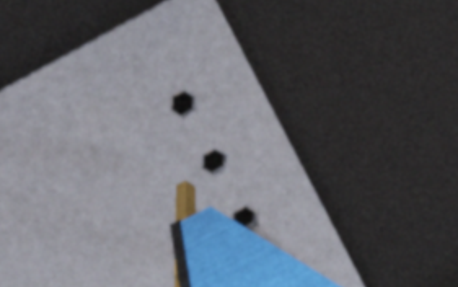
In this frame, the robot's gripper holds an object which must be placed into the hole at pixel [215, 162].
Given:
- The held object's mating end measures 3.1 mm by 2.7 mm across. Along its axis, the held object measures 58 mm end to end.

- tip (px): [185, 190]
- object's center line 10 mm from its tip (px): [185, 208]
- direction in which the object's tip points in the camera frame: [0.04, -0.23, 0.97]
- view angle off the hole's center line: 12°
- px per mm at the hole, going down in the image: 6.6
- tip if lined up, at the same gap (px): [224, 173]
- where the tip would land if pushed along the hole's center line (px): [178, 179]

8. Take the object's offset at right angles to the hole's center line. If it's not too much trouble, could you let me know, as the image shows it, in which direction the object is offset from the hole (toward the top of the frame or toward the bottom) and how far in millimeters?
Toward the bottom of the frame, 2.4 mm

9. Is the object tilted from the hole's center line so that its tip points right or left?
right

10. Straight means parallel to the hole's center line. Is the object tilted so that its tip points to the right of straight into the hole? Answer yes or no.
yes

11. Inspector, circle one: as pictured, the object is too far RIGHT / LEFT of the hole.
Left

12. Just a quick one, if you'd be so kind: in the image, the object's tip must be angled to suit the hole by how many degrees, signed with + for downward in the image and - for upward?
+4°

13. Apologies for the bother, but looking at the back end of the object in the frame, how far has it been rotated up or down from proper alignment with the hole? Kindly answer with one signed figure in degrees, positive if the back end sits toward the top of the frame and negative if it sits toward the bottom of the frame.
-4°
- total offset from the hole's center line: 6.1 mm
